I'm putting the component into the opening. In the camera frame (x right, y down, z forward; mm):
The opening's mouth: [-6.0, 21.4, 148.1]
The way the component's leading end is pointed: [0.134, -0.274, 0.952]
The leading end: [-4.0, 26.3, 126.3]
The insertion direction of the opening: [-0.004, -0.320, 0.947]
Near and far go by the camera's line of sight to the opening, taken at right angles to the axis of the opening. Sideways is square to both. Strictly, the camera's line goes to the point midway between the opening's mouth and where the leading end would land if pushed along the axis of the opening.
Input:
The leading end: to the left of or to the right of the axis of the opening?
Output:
Right
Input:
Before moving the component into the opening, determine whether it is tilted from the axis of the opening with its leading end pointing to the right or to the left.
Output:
Right
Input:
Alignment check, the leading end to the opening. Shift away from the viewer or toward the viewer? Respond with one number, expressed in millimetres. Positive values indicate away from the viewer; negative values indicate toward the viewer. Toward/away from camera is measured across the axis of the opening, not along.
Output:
2
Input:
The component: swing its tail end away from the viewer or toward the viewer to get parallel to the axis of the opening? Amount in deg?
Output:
Away, 2°
